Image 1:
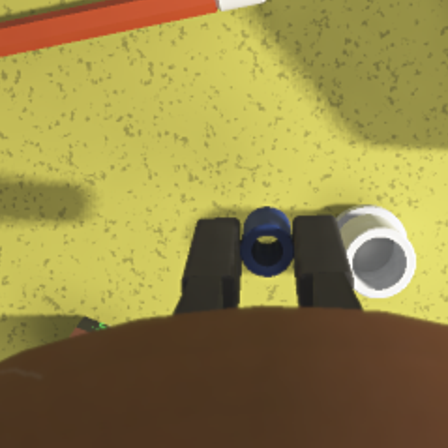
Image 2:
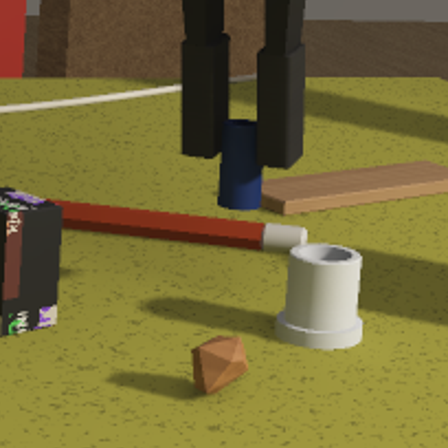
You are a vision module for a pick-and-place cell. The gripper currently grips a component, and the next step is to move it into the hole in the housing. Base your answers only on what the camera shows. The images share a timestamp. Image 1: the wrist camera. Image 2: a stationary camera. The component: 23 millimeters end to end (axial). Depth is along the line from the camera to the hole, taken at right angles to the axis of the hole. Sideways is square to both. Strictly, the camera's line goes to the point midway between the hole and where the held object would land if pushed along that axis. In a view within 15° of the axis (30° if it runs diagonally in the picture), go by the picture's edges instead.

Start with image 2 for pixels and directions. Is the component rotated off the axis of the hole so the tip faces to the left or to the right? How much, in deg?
1° right

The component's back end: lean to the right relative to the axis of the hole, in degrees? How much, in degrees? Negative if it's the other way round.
-1

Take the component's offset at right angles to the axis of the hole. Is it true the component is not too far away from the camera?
No

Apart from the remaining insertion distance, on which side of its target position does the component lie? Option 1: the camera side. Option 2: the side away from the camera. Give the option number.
2
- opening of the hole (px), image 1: (379, 263)
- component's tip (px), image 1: (266, 229)
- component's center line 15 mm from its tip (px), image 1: (267, 243)
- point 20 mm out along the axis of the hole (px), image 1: (394, 286)
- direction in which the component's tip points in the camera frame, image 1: [-0.03, -0.18, 0.98]
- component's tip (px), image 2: (238, 205)
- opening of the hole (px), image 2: (325, 253)
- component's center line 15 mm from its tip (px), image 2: (242, 152)
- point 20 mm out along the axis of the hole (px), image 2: (332, 180)
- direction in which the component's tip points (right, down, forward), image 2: [-0.09, 0.98, 0.17]
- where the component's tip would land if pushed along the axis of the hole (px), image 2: (237, 226)
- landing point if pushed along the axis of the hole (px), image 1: (266, 224)
